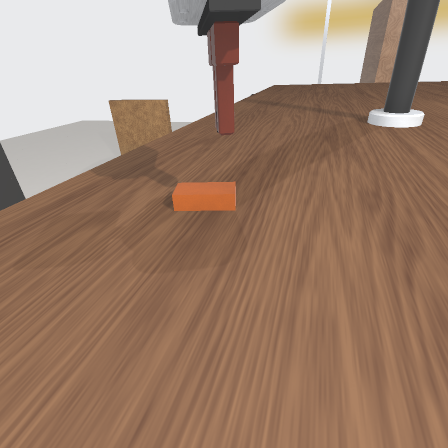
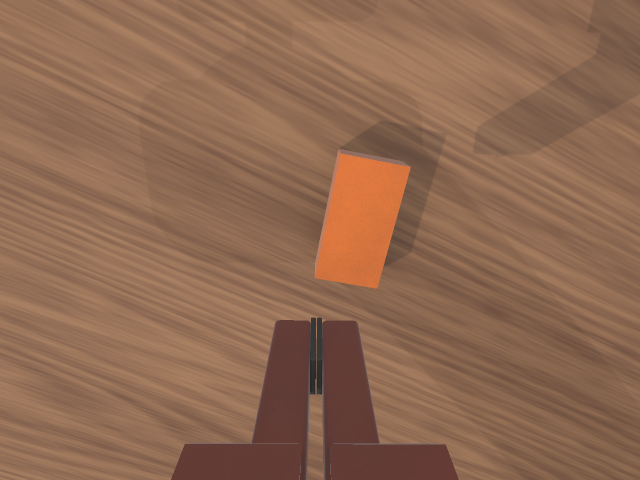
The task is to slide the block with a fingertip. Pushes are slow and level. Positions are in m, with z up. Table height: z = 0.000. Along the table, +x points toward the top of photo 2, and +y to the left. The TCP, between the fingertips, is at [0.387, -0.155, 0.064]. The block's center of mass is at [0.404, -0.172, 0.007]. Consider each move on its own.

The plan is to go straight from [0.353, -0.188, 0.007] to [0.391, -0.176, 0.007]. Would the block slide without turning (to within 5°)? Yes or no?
Yes

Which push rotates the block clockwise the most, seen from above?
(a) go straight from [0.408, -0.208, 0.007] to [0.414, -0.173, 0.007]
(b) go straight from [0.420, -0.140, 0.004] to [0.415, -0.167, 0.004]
(b)

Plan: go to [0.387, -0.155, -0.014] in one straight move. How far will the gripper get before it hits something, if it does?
About 0.050 m
